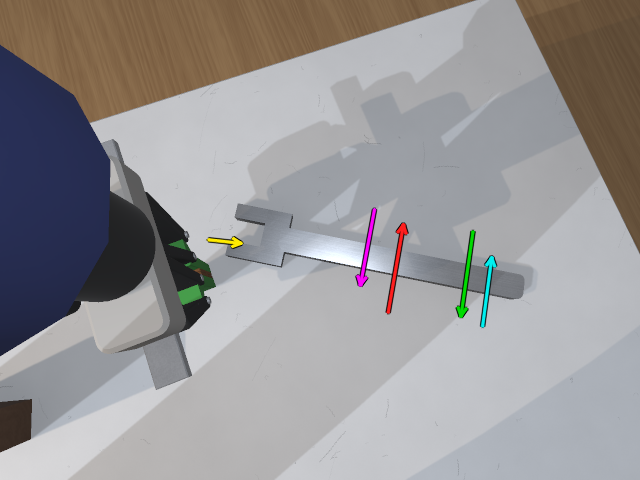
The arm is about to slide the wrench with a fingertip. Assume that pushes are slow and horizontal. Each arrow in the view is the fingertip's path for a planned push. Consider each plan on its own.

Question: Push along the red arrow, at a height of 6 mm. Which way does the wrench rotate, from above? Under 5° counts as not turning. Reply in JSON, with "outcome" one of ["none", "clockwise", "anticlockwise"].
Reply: {"outcome": "anticlockwise"}

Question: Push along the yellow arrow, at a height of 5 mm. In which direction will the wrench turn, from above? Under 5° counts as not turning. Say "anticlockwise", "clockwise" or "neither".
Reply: neither
